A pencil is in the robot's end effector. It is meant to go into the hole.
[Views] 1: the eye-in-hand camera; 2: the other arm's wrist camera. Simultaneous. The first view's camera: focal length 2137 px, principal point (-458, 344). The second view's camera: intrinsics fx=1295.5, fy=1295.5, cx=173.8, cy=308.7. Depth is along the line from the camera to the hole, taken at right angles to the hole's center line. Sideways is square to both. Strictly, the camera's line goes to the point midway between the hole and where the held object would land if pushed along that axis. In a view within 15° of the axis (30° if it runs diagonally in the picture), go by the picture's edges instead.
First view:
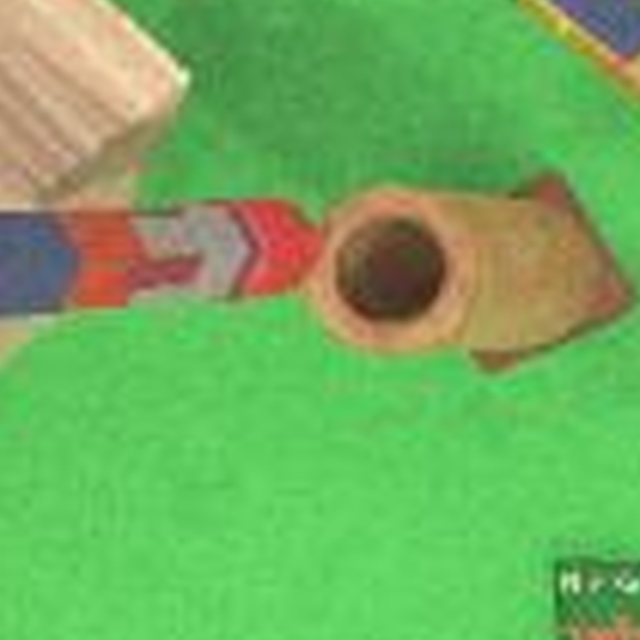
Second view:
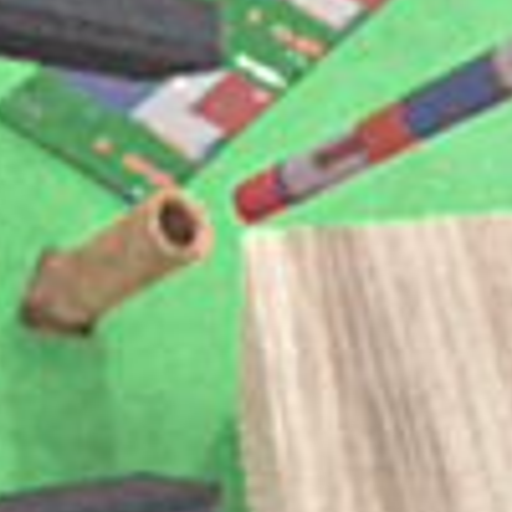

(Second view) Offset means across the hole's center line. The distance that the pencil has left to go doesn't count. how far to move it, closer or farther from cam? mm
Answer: farther, 2.0 mm
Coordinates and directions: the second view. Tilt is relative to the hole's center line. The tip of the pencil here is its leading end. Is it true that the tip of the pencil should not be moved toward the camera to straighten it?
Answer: Yes
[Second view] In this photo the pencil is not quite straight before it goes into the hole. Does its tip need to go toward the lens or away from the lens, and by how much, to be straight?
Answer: Away from the lens, 2.8°
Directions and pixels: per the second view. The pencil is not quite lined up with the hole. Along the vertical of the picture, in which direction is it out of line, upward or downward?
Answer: Downward
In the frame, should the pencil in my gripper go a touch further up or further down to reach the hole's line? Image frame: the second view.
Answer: up
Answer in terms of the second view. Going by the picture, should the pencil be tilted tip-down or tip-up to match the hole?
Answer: tip-down
